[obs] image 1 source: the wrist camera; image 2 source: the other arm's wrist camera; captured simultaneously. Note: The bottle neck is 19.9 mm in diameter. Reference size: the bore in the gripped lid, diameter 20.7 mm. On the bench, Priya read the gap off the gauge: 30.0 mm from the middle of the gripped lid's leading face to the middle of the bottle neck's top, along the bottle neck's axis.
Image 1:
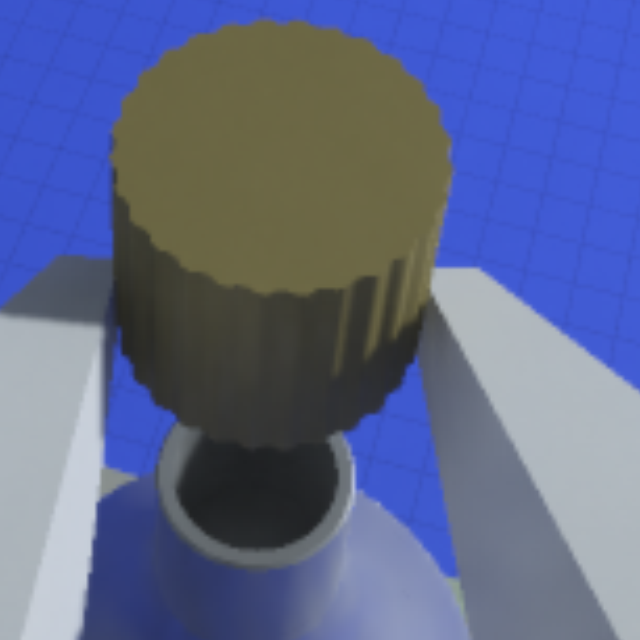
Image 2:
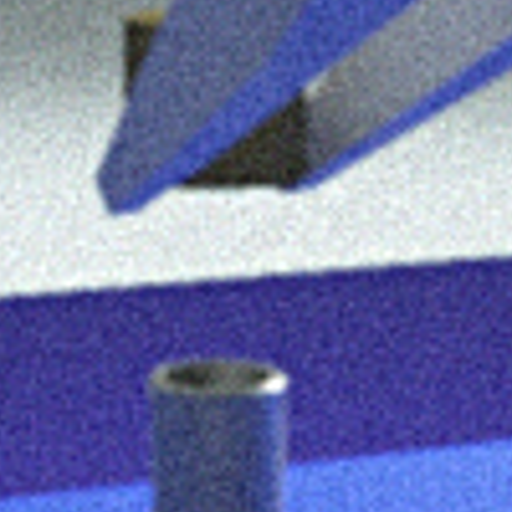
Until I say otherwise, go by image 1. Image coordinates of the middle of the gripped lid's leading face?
[268, 311]

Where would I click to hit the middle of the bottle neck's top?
[255, 473]

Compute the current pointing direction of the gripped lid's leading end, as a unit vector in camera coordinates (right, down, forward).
[-0.04, 0.66, 0.75]

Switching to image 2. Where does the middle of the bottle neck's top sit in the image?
[216, 375]

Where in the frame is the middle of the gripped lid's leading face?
[216, 176]

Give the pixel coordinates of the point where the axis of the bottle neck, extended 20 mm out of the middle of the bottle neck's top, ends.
[216, 243]

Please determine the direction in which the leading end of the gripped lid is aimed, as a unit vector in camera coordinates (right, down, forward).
[0.00, 0.98, 0.18]

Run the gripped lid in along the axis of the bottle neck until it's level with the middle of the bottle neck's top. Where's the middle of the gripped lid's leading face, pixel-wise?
[216, 376]

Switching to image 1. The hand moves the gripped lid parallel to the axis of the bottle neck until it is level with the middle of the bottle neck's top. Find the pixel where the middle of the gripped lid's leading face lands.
[254, 474]

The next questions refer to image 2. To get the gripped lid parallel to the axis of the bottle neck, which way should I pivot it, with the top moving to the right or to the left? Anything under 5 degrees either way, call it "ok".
ok
